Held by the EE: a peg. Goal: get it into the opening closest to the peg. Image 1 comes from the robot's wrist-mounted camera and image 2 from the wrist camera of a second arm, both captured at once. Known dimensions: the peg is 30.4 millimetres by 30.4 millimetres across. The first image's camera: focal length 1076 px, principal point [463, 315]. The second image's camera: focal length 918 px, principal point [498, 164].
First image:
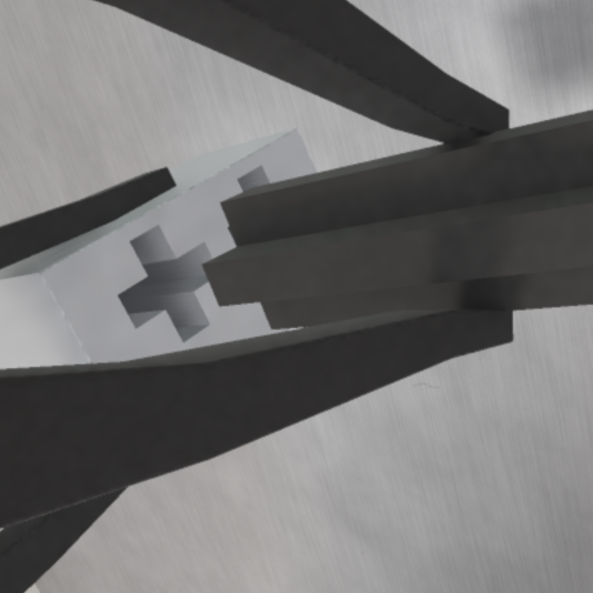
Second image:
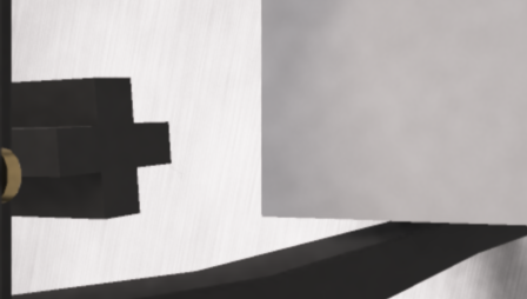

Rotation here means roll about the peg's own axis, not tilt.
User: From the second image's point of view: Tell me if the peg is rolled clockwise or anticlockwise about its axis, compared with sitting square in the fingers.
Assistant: clockwise
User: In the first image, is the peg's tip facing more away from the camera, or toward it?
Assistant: away
